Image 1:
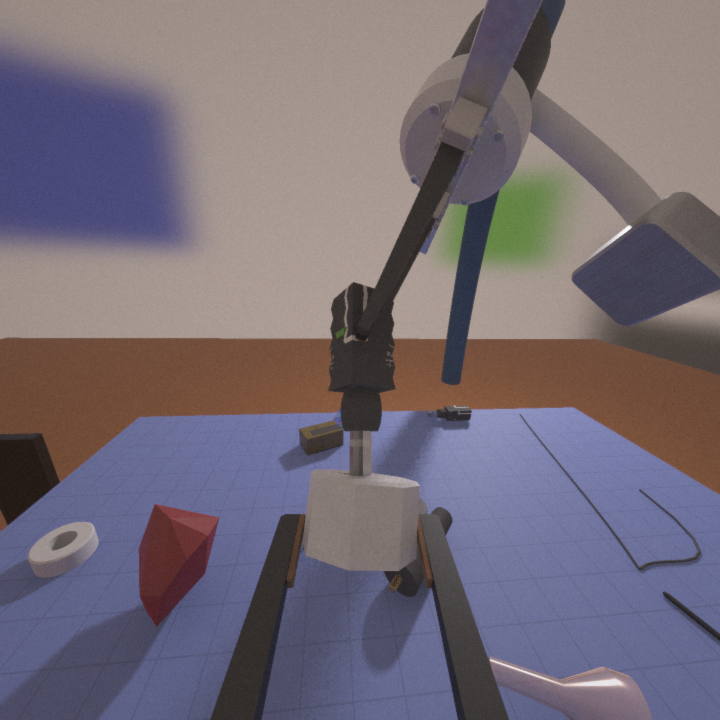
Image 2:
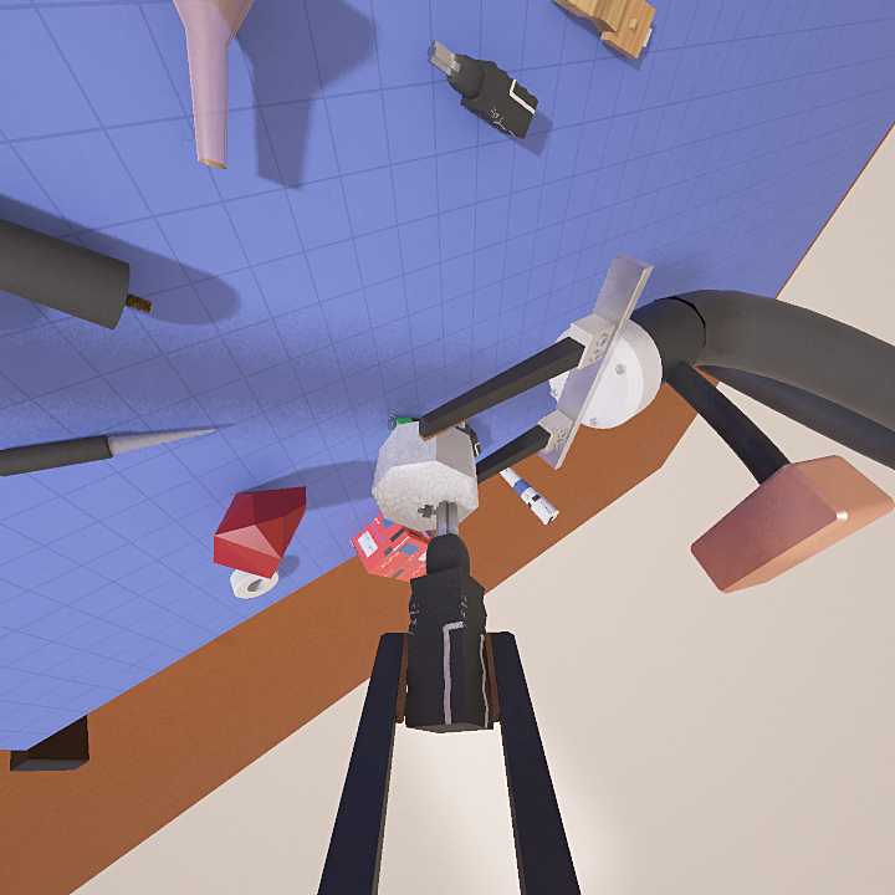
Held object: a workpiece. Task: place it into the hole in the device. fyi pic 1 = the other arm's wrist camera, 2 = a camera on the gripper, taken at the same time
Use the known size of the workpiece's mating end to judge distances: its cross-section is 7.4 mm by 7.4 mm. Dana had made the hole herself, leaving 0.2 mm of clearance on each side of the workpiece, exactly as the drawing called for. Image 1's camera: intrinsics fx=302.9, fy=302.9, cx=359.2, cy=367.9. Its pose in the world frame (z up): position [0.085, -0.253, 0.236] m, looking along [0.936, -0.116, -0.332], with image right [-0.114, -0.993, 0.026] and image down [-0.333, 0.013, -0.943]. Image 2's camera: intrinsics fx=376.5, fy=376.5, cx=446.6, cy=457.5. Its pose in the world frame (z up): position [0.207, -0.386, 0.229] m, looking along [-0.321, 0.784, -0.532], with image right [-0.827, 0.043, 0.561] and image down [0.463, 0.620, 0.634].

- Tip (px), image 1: (360, 475)
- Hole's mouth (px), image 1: (348, 473)
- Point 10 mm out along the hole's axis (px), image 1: (351, 446)
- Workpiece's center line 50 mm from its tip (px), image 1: (361, 338)
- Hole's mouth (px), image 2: (427, 511)
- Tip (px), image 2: (446, 506)
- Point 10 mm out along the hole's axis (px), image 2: (426, 533)
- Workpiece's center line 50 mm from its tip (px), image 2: (449, 652)
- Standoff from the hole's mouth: 0.5 mm
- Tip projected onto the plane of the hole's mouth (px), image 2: (446, 505)
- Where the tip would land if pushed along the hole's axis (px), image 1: (360, 476)
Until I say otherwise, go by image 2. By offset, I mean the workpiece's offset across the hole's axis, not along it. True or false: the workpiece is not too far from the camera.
True
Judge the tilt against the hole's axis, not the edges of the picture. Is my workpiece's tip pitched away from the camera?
No.
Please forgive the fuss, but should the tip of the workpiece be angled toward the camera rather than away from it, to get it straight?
No
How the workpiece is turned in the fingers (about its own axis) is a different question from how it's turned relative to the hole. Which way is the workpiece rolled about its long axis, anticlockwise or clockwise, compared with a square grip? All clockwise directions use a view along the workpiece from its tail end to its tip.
Anticlockwise
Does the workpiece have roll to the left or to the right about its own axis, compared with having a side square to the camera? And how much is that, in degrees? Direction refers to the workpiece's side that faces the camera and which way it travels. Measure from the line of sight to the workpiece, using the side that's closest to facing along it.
Left, 27°
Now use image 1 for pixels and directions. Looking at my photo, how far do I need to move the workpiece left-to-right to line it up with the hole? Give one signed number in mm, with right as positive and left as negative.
-4.2 mm
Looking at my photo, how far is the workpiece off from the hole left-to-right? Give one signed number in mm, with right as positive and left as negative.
+4.2 mm
